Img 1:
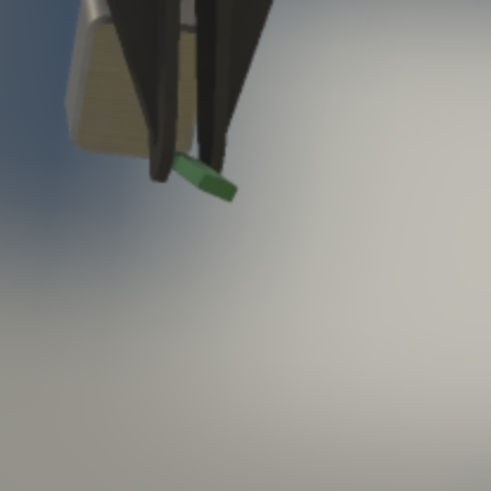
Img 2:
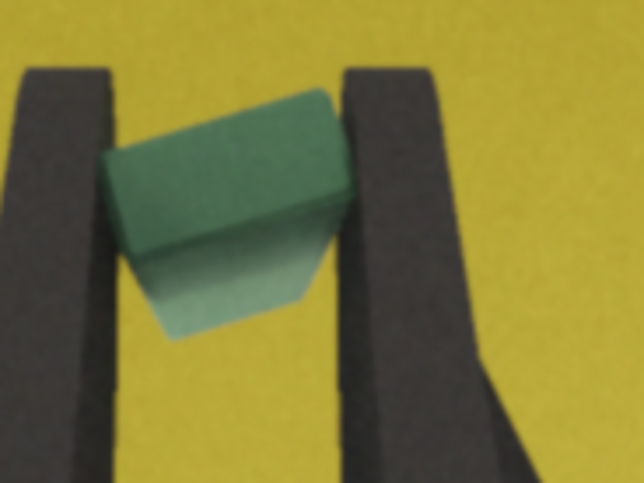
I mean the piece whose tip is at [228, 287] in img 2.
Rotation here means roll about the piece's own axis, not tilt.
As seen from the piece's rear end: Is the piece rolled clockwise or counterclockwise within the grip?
Counterclockwise
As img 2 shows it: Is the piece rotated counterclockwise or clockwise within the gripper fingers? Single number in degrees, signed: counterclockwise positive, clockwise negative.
16.8
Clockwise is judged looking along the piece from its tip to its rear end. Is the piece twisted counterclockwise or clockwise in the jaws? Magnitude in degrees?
16.8 deg clockwise
